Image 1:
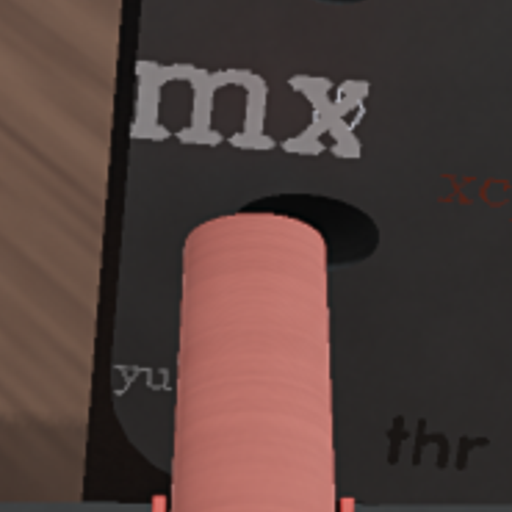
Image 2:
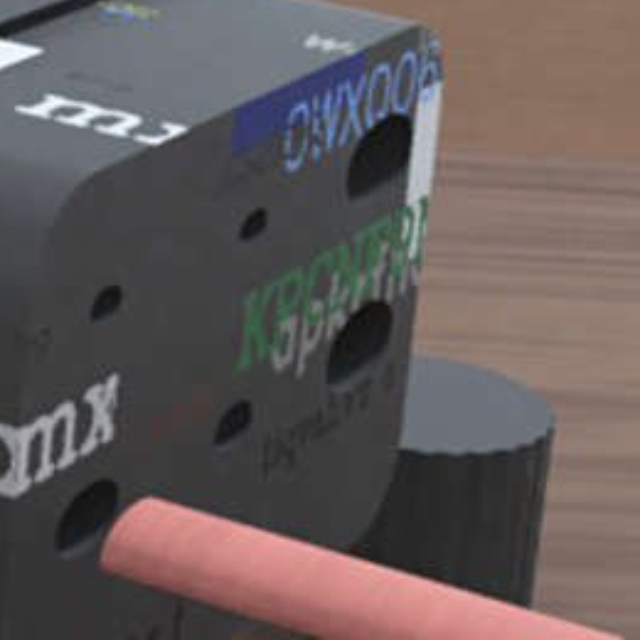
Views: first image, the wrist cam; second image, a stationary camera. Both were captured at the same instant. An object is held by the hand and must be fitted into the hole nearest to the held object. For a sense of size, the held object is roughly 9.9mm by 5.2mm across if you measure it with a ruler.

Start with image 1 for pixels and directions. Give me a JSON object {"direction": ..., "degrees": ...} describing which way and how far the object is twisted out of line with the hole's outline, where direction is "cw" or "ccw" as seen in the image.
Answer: {"direction": "ccw", "degrees": 5.5}
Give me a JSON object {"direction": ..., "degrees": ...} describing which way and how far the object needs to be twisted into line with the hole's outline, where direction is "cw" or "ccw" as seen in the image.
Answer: {"direction": "cw", "degrees": 5.5}
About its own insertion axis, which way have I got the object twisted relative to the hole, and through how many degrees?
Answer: Counterclockwise, through 5.5 degrees.
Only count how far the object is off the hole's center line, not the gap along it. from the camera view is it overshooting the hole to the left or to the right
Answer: to the left
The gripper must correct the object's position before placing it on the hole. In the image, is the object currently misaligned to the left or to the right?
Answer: To the left
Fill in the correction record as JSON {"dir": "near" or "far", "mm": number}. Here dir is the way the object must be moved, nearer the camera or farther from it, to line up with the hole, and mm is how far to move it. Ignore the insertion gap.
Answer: {"dir": "far", "mm": 2.0}
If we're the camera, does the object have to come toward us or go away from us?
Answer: away from us
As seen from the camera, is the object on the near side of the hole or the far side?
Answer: near
